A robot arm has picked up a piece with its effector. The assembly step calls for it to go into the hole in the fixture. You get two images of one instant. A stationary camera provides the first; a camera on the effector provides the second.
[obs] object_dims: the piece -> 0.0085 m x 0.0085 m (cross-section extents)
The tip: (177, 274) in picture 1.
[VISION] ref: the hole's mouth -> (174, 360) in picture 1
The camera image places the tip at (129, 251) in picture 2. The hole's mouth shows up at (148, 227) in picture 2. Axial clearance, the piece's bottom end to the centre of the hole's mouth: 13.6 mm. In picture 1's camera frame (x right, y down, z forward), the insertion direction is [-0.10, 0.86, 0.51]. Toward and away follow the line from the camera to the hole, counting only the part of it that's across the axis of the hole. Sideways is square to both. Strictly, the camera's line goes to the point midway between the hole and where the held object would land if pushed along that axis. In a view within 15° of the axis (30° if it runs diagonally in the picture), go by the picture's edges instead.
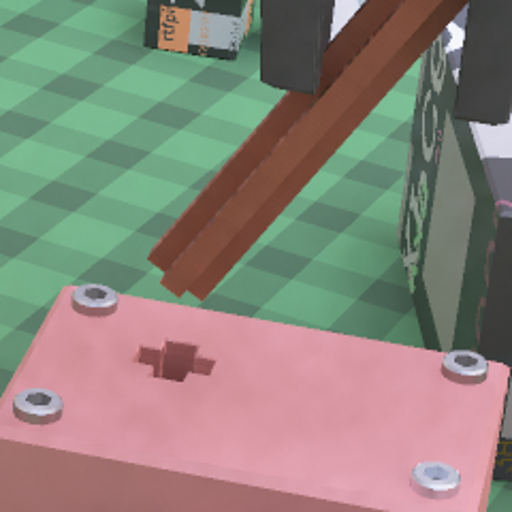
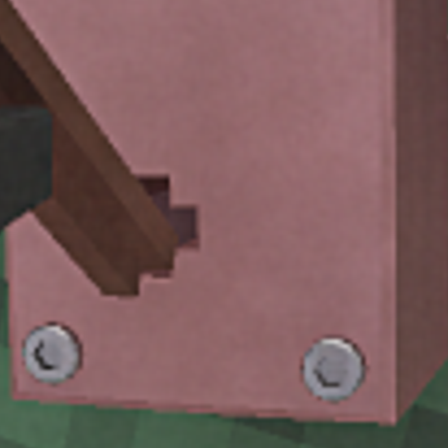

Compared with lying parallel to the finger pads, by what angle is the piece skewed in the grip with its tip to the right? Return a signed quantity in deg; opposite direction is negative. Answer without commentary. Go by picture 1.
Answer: -31

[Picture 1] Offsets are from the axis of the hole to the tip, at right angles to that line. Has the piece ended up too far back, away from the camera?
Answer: No

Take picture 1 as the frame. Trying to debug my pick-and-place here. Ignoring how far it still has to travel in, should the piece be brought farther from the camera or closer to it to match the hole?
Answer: Farther

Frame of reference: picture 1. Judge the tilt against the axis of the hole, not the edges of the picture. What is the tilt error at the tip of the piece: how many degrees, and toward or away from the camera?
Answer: 7° away from the camera

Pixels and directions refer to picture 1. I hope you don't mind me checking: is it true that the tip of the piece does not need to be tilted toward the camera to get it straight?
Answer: No

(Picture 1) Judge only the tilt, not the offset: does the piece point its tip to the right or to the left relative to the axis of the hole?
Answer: left

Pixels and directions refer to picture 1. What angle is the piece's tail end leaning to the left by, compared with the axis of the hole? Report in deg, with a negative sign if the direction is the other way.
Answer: -31

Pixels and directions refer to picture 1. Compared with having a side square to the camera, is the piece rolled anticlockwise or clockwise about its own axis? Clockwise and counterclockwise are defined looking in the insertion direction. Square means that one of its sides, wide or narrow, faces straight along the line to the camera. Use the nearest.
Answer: anticlockwise
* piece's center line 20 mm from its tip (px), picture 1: (275, 162)
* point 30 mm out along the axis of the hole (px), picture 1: (195, 142)
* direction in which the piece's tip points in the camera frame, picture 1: [-0.59, 0.63, 0.51]
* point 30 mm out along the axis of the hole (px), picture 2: (17, 280)
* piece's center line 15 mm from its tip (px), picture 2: (71, 179)
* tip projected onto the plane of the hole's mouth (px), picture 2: (180, 229)
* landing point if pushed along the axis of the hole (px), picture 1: (167, 371)
